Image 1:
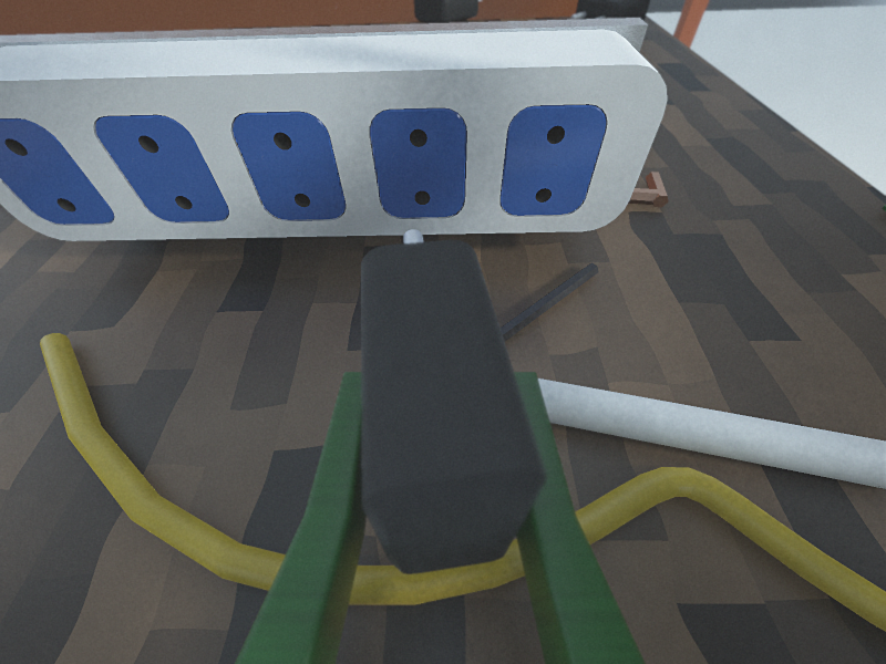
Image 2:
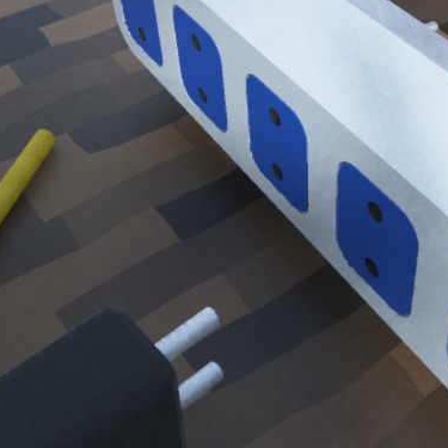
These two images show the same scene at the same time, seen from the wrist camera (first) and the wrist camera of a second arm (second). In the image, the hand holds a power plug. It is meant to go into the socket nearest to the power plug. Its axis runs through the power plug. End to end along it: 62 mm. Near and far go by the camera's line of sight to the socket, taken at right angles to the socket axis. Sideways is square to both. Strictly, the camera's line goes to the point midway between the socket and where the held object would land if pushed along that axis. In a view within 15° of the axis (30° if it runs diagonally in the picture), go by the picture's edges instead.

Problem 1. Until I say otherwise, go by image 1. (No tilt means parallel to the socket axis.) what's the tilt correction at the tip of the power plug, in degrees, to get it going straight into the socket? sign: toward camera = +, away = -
+3°
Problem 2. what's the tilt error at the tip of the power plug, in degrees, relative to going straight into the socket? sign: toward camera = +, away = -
-3°
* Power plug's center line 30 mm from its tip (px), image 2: (87, 439)
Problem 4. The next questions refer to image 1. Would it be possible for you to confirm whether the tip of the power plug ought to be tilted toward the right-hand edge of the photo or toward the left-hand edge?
It ought to be tilted toward the right-hand edge.
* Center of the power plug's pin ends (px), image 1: (415, 268)
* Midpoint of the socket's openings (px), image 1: (420, 169)
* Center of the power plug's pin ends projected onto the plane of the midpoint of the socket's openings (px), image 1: (420, 180)
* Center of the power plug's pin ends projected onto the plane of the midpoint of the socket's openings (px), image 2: (372, 250)
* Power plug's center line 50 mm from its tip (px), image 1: (443, 463)
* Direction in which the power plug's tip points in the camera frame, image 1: [-0.14, -0.75, 0.64]
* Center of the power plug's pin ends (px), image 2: (216, 343)
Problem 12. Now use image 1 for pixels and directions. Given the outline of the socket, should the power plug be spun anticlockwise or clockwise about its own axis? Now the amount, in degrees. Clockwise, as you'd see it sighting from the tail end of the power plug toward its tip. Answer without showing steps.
Anticlockwise, 1 degree
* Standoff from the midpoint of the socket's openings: 41.0 mm
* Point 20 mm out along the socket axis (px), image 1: (418, 207)
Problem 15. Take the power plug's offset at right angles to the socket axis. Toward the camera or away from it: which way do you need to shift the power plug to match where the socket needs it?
Toward
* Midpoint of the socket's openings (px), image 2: (373, 240)
